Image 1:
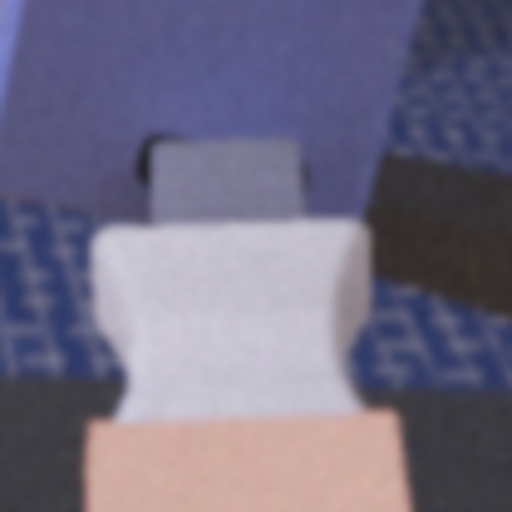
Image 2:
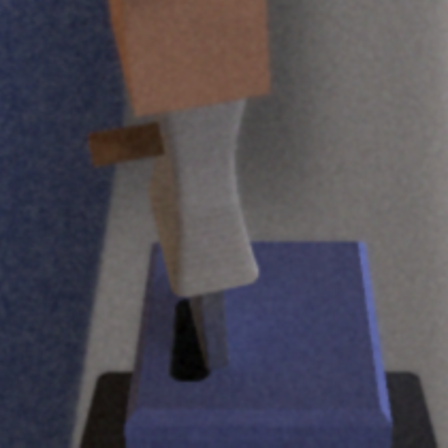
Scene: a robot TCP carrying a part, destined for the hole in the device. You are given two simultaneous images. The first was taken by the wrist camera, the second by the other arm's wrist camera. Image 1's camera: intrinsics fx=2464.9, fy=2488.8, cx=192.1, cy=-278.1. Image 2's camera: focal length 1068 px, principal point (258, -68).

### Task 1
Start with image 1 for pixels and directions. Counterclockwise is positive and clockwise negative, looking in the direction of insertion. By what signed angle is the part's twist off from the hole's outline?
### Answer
+13.7°
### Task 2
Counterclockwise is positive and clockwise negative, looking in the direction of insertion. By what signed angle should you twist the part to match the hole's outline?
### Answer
-13.7°
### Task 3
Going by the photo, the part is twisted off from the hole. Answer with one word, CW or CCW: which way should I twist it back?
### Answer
CW
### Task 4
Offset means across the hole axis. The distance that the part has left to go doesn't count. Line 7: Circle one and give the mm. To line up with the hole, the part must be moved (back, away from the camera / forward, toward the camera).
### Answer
Back, away from the camera, 1.7 mm
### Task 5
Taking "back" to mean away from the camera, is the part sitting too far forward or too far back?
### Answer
too far forward
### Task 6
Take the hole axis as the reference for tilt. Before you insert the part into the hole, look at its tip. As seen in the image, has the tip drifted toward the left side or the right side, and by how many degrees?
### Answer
The left side, 2.1 degrees
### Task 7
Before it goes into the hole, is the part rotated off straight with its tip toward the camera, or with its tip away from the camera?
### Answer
It's rotated with its tip toward the camera.
